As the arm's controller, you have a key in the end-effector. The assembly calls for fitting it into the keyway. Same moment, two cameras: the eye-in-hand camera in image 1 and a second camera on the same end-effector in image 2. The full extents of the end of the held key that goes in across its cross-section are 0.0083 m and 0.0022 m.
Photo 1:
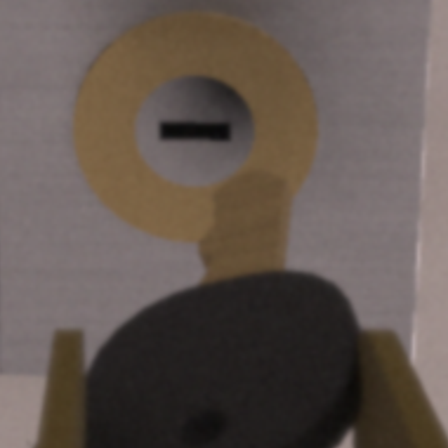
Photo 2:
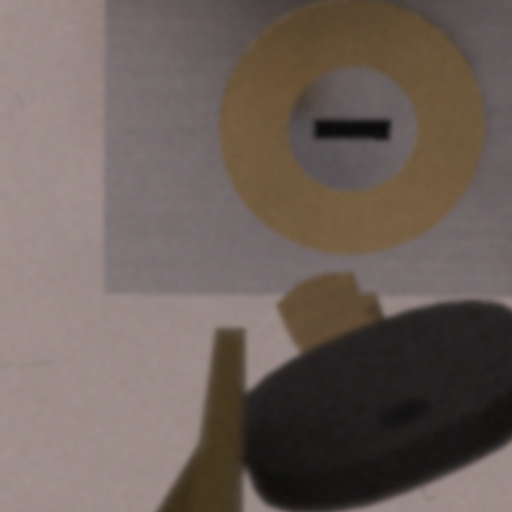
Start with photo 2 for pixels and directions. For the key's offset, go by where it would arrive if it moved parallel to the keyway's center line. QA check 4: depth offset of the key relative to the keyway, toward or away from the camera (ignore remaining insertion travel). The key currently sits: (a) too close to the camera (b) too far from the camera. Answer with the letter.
b
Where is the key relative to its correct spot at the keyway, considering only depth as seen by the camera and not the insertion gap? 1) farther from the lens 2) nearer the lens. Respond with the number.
1
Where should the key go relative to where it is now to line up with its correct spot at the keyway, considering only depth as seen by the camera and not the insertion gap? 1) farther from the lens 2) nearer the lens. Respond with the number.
2
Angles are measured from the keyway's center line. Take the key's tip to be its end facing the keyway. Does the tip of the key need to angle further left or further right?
Further right
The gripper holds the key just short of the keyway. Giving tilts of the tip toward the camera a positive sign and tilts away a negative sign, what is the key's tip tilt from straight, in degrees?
-7.1°
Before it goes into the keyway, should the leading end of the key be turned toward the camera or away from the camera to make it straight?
toward
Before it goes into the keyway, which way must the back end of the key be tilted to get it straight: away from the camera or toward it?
The back end must be tilted 7.1° away from the camera.
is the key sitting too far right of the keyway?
no
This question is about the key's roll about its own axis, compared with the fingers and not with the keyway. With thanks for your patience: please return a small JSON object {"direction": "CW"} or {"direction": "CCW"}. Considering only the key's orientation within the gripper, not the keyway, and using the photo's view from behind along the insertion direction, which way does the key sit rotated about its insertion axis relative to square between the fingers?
{"direction": "CCW"}
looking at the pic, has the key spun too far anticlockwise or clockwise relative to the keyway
anticlockwise
